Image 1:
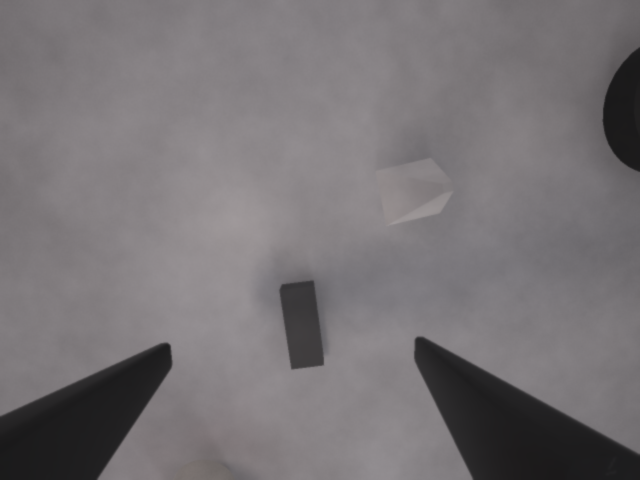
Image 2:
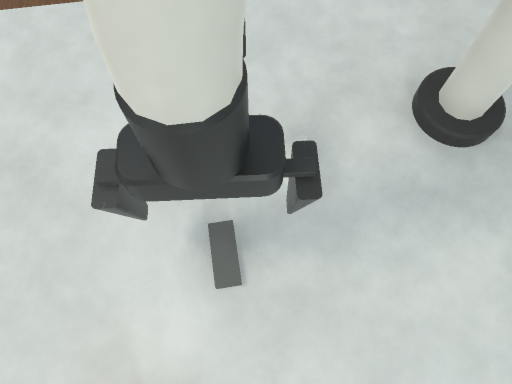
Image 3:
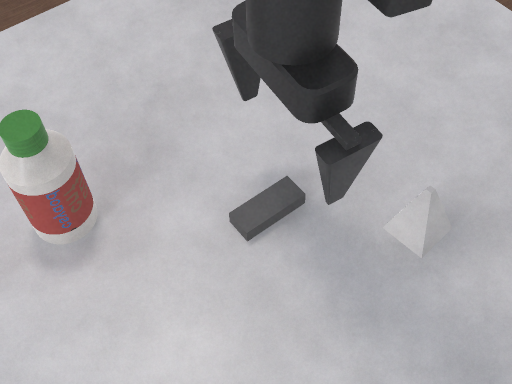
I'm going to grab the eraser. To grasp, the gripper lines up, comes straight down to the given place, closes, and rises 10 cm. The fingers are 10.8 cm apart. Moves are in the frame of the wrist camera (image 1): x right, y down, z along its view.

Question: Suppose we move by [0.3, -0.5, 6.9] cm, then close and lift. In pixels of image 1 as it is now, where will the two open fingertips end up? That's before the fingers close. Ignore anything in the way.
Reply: [233, 303] and [383, 300]

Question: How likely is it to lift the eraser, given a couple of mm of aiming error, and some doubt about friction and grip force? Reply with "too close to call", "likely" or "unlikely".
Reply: likely

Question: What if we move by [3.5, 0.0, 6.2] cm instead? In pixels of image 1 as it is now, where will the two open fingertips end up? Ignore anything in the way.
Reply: [275, 313] and [431, 310]

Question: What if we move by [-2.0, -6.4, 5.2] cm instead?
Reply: [188, 219] and [354, 217]

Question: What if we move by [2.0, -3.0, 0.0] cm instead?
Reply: [216, 287] and [458, 282]
